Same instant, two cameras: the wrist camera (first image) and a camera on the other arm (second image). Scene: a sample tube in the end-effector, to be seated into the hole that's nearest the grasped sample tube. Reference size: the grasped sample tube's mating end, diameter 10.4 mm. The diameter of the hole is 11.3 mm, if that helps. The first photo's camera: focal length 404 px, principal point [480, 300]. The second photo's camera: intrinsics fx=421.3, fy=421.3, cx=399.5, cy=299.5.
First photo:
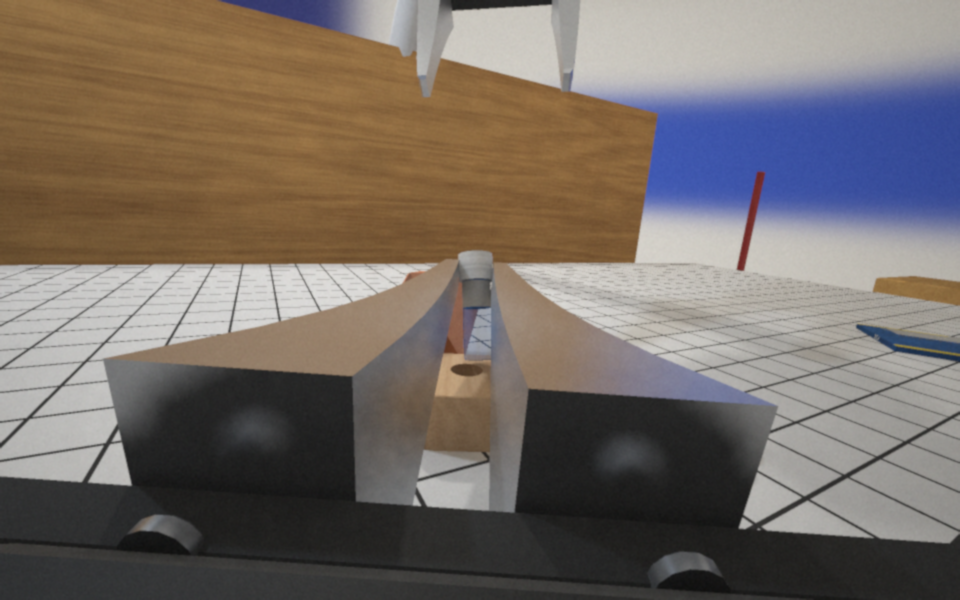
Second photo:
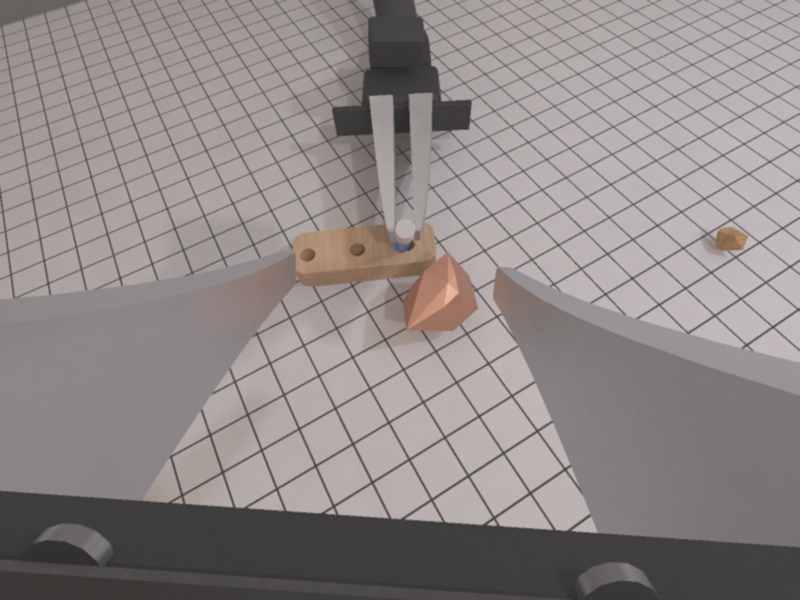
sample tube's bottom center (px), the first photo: [478, 360]
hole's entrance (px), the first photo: [466, 369]
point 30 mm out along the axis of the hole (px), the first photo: [472, 285]
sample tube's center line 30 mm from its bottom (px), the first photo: [476, 277]
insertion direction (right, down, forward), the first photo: [-0.07, 0.97, 0.22]
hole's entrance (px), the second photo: [406, 244]
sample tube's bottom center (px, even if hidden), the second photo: [401, 246]
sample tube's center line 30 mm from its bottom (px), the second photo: [404, 233]
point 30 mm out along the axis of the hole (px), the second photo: [405, 217]
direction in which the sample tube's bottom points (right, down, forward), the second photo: [-0.06, 0.15, 0.99]
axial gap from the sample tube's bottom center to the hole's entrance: 2.7 mm
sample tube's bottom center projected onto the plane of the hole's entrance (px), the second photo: [401, 248]
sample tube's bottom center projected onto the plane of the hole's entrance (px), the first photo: [478, 367]
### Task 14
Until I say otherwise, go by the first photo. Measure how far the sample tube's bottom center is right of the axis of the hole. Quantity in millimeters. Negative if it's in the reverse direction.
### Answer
4.0
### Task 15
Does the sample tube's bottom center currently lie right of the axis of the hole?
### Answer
yes
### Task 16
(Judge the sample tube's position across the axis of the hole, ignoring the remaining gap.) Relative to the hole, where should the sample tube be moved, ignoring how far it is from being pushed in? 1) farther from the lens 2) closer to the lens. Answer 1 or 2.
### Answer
2
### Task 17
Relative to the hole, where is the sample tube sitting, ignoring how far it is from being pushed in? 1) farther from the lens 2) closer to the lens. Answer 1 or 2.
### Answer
1
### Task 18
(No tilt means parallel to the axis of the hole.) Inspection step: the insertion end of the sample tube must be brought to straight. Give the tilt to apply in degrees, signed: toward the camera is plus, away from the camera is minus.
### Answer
-20°
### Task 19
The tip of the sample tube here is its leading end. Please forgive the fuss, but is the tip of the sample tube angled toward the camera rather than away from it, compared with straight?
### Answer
Yes
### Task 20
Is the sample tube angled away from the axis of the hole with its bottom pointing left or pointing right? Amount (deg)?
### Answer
right, 6°
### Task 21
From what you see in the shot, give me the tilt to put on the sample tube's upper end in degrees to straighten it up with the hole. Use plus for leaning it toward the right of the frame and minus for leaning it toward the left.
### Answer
6°
